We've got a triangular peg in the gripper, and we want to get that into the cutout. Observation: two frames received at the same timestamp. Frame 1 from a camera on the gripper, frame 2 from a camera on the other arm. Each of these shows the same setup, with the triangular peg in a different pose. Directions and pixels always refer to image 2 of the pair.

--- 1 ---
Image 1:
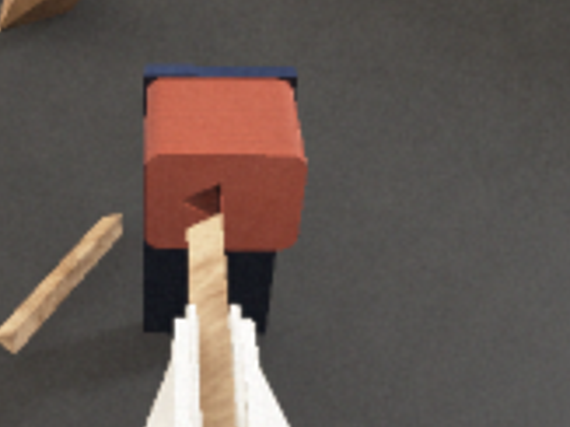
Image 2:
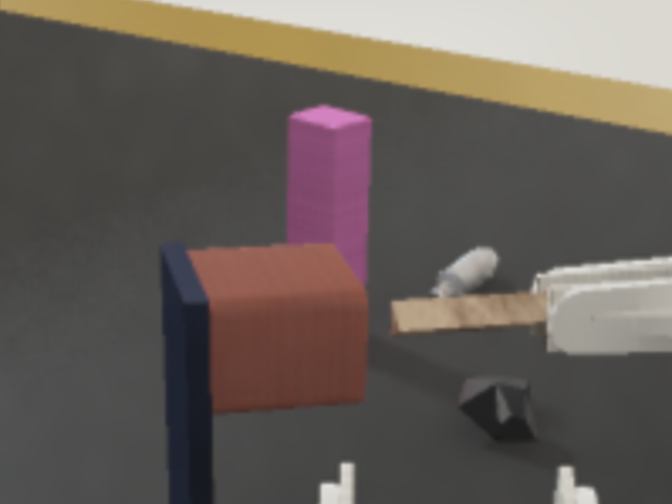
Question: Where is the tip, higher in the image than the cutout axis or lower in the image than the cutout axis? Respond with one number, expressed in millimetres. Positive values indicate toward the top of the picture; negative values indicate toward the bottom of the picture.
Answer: 0.0
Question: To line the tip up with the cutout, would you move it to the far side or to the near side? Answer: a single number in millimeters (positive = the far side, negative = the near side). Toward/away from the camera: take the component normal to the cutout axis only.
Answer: 0.0

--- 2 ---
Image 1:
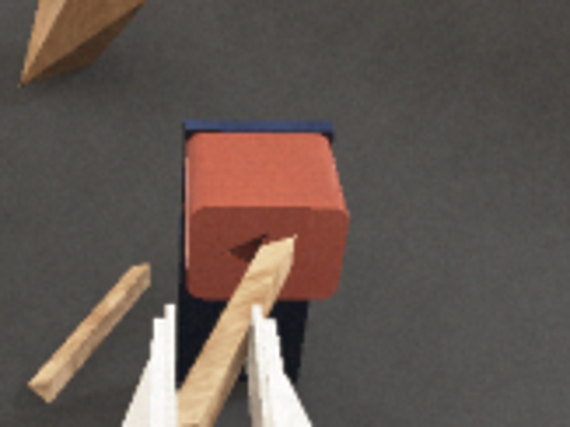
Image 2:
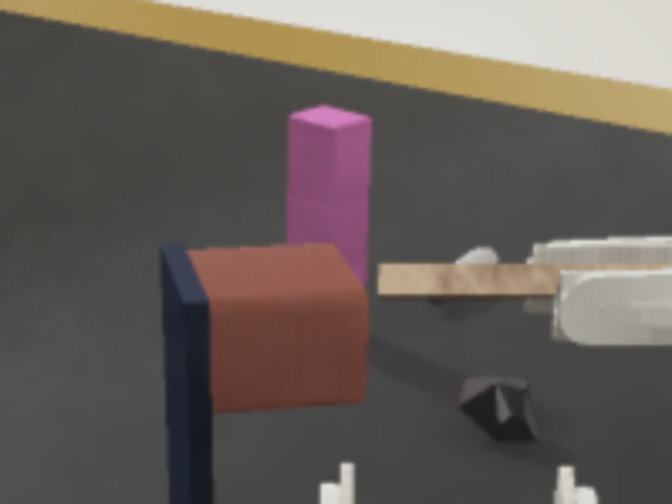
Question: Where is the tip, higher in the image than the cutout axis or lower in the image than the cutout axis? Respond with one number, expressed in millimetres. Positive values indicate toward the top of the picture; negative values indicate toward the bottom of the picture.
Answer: 7.2
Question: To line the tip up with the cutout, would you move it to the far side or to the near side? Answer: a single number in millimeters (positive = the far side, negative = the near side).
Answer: -2.6

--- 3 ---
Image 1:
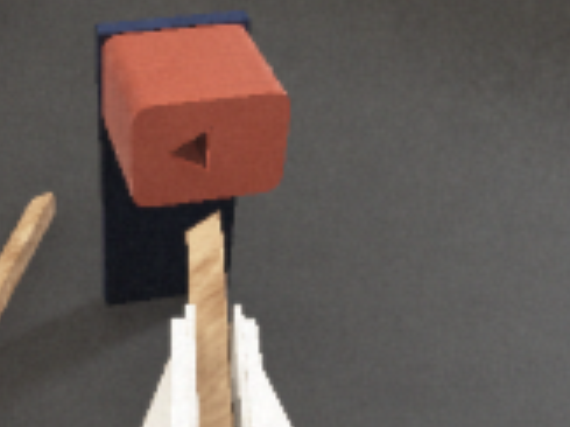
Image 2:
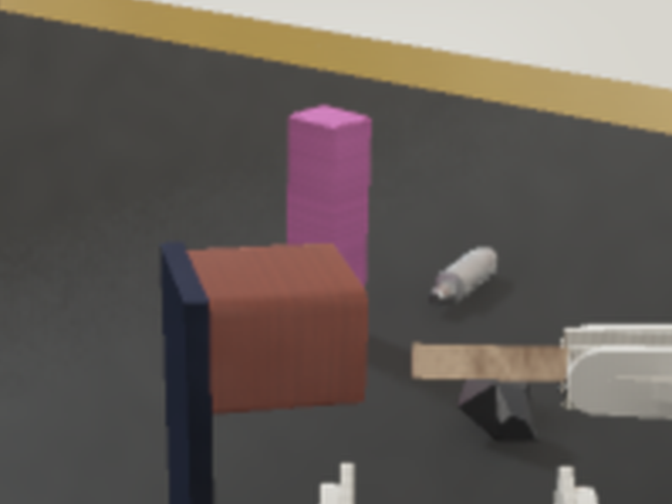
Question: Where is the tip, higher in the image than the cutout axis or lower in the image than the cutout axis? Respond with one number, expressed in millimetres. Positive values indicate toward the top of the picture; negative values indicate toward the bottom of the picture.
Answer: -8.5
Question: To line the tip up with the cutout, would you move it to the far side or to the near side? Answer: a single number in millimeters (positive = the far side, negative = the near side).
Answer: -3.5

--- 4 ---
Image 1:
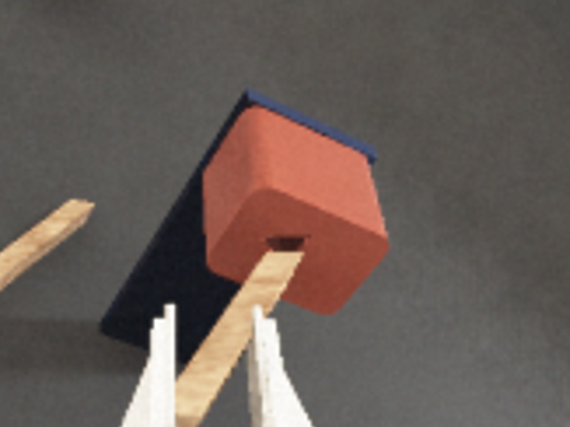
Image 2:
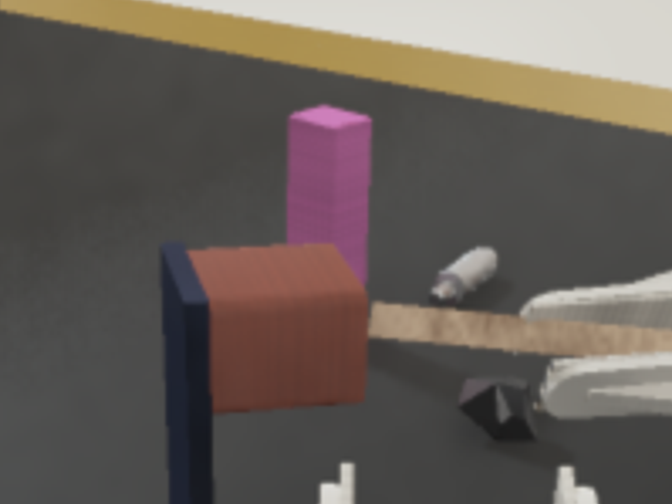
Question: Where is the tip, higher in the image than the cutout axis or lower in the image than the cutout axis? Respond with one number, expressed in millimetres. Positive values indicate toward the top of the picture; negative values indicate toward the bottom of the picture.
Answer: -0.1
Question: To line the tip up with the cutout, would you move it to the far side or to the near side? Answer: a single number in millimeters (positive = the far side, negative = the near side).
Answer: 0.0

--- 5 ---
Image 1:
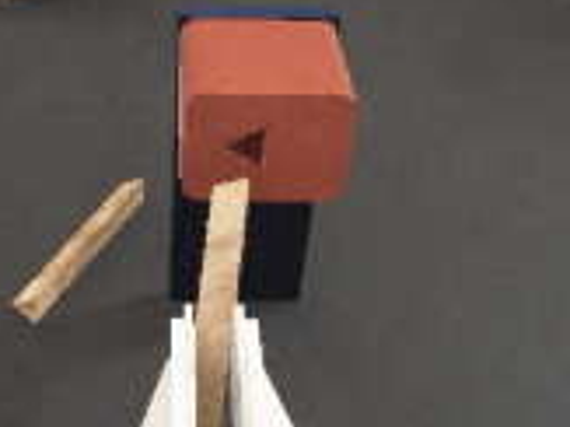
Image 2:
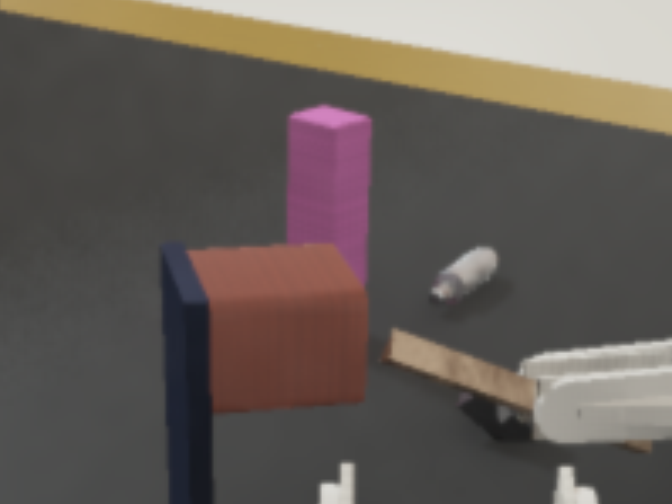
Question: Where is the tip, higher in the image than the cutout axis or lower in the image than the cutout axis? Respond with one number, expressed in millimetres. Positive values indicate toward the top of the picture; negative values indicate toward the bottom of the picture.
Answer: -5.0
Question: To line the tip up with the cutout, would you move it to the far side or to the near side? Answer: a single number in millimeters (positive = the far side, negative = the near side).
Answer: 0.9

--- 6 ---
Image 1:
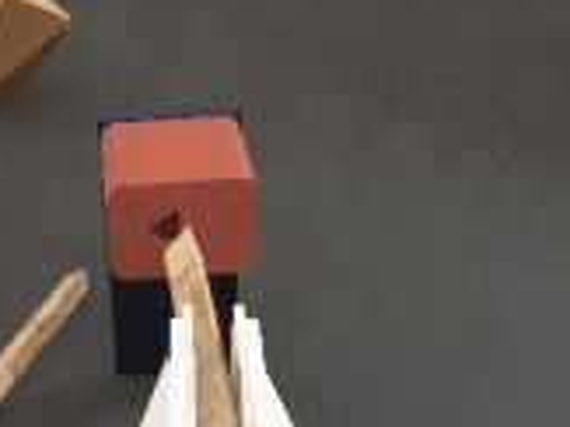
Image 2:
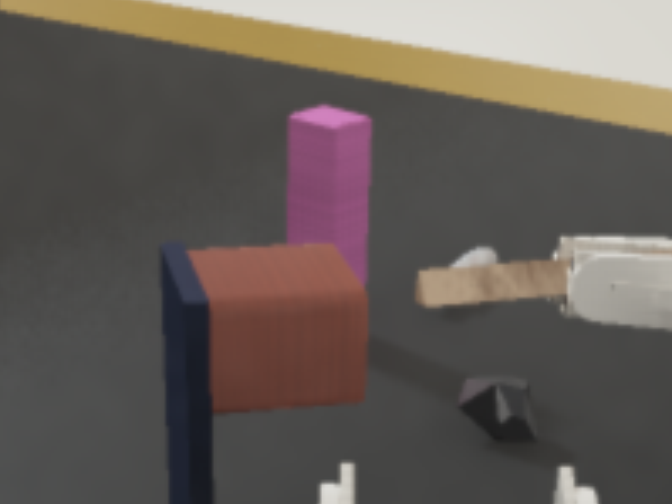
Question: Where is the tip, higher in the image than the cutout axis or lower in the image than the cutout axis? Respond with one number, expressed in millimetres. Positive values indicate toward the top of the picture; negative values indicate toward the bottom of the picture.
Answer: 5.5
